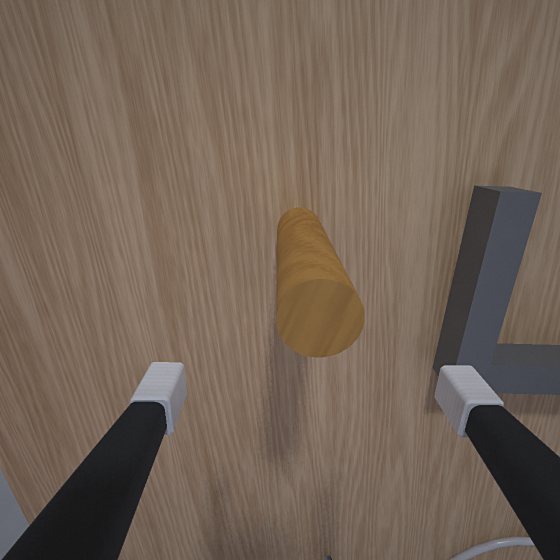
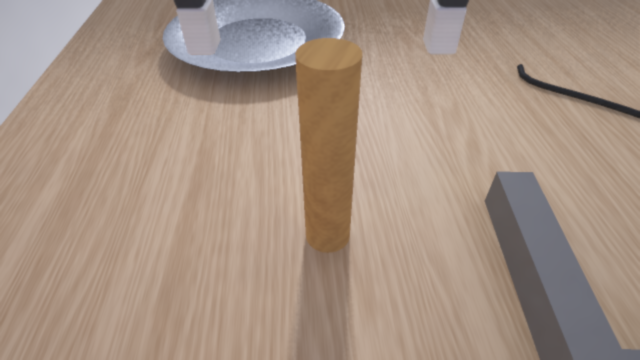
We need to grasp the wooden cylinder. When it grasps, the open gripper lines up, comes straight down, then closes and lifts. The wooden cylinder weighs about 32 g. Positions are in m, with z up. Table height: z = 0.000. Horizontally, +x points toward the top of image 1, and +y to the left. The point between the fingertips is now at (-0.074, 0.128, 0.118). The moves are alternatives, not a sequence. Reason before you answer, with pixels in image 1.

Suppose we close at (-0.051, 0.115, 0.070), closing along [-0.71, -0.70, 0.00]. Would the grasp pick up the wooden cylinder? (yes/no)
Open fingertips: (274, 180) and (394, 305)
Their height above the table: 0.070 m
Way in: clear.
The fingers overlap it by 0.039 m from their tips.
They only catch its edge, so the first finger pushes it aside.
Answer: no

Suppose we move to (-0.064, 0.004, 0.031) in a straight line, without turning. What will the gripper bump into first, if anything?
Path of the gripper's tip: (311, 380) to (548, 251)
Height above the table: 0.118 m to 0.031 m
After 0.033 m, a finger hits the wooden cylinder at (282, 323).
Answer: The wooden cylinder
